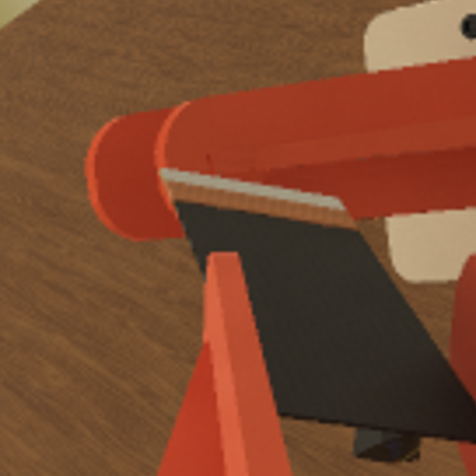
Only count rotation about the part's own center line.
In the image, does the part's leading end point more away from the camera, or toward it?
away
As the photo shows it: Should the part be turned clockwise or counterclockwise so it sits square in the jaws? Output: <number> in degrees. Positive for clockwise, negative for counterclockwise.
-12
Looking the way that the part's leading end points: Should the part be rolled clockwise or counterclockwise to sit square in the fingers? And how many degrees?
counterclockwise, 12°
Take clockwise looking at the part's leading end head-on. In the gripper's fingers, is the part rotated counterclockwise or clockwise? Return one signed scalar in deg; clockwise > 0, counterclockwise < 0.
-12
